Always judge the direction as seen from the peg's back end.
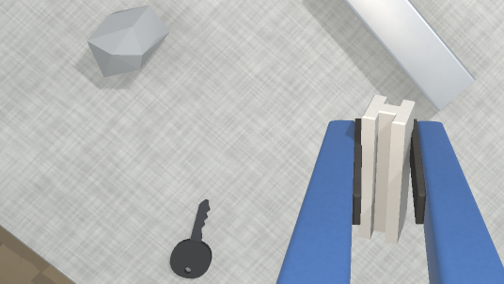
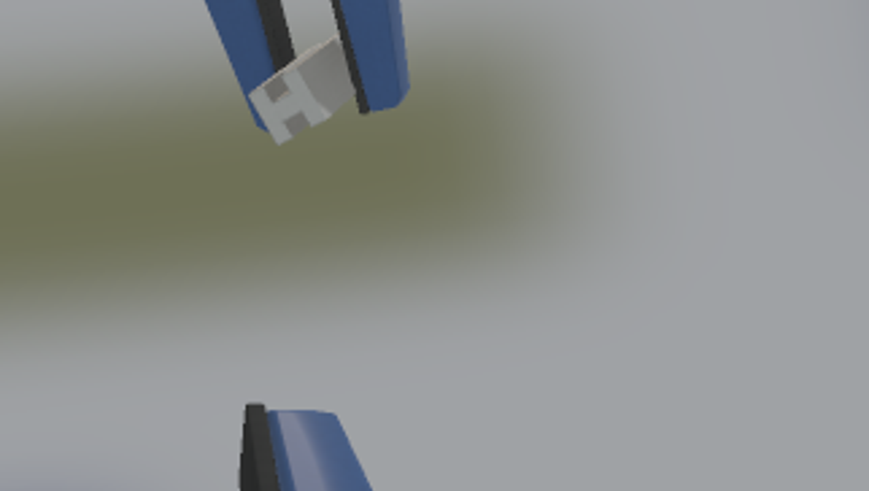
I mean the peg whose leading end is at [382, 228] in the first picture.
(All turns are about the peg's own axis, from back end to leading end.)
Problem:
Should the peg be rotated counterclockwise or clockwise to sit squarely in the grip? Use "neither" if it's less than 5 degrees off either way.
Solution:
counterclockwise
